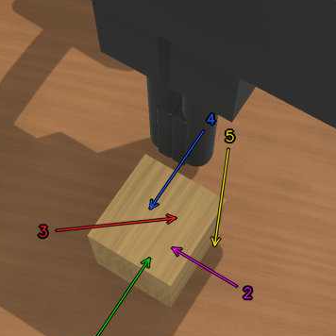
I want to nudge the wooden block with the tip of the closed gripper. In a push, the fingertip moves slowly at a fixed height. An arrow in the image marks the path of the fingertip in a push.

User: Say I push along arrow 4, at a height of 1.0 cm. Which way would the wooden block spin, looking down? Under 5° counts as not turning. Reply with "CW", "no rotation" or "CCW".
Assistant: CCW
